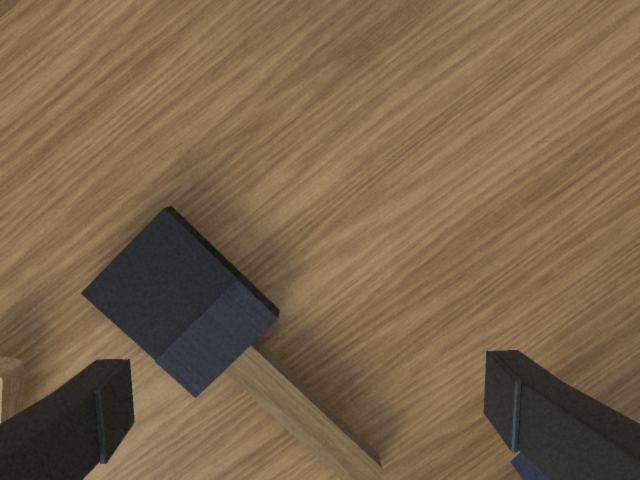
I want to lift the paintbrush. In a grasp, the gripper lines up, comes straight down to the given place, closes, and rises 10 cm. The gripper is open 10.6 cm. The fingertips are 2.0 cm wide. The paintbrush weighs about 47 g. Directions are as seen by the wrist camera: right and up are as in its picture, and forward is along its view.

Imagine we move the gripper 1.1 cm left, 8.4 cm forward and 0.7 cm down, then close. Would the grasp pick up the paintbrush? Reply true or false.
false

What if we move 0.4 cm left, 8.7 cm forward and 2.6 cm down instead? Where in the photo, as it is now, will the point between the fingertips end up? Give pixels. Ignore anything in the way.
(306, 384)

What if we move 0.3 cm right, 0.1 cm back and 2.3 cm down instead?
(320, 465)
